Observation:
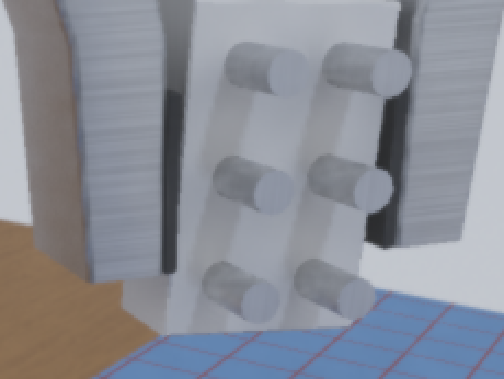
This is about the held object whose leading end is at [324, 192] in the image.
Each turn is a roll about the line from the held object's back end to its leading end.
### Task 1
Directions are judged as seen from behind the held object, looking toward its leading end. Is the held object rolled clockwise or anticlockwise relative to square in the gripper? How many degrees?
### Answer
anticlockwise, 4°
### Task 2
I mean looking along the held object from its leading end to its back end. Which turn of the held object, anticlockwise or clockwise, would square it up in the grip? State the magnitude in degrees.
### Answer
anticlockwise, 4°
